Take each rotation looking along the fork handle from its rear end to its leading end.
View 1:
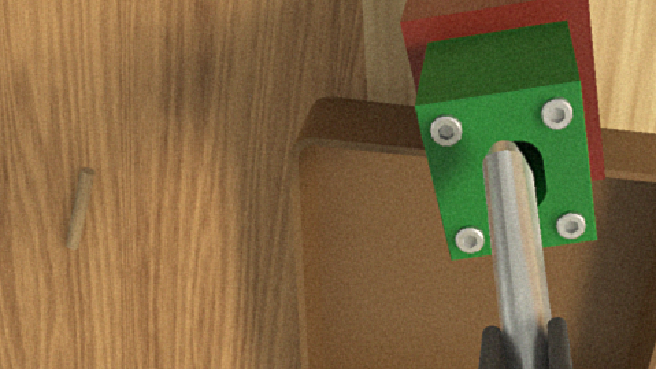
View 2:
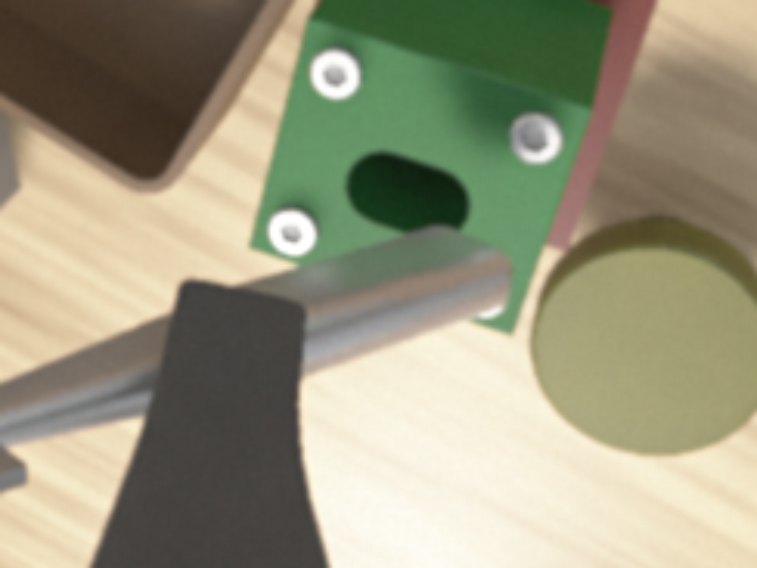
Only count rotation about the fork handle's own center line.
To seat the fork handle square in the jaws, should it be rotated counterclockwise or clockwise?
Clockwise
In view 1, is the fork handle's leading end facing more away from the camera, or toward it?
Away
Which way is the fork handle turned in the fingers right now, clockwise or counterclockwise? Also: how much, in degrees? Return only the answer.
Counterclockwise, 10 degrees
